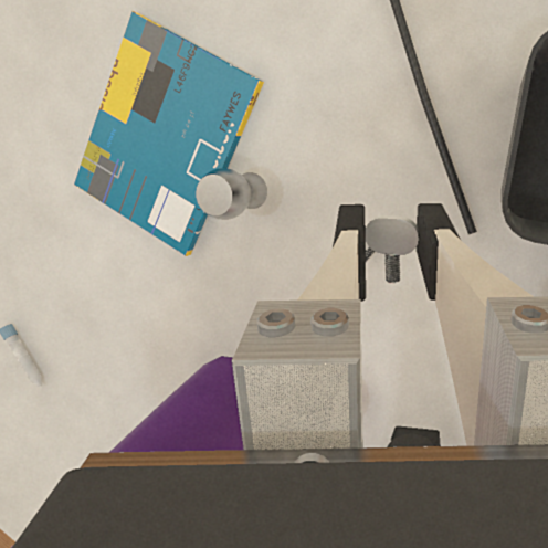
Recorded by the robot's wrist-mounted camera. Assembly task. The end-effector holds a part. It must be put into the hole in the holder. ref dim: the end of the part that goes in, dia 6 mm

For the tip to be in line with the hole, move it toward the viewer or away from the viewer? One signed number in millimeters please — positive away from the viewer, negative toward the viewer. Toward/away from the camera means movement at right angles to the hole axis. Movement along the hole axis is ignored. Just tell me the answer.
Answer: -9.6
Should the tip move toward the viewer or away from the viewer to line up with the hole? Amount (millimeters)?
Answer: 9.6 mm toward
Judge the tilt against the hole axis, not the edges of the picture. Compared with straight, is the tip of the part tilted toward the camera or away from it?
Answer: The tip is tilted 6° away from the camera.
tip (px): (392, 280)
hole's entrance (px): (410, 450)
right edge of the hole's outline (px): (418, 449)
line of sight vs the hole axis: 50 degrees
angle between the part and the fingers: 90 degrees
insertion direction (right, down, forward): [0.10, 0.96, 0.25]
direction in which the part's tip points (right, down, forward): [0.03, 0.93, 0.35]
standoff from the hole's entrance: 69.1 mm
